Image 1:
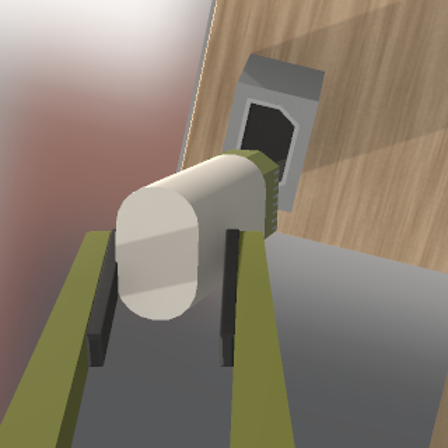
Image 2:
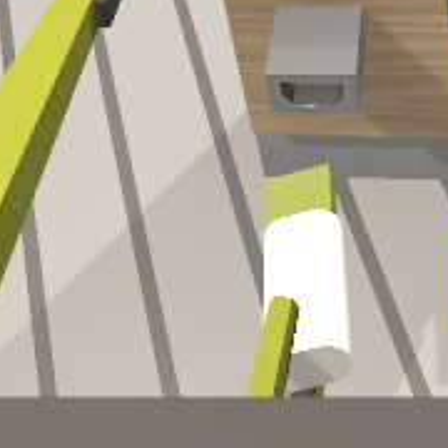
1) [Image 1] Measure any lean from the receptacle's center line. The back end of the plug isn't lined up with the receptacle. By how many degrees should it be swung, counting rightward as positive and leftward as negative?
+12°
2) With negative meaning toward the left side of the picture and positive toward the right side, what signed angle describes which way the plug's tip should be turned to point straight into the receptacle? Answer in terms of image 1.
-12°
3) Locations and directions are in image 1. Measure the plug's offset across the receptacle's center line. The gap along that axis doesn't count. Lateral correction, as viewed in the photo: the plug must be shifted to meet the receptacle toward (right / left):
Left
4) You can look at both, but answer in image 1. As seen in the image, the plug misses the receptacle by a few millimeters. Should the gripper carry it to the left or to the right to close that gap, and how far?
To the left, 0.8 mm
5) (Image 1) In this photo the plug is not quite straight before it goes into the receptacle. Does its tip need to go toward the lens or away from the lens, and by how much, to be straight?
Toward the lens, 8°
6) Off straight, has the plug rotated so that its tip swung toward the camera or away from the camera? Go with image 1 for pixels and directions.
Away from the camera
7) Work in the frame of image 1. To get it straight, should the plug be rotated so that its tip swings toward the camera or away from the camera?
Toward the camera
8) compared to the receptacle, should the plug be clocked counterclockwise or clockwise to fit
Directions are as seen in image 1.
clockwise
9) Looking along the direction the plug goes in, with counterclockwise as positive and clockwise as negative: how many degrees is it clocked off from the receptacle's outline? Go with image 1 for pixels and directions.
12°
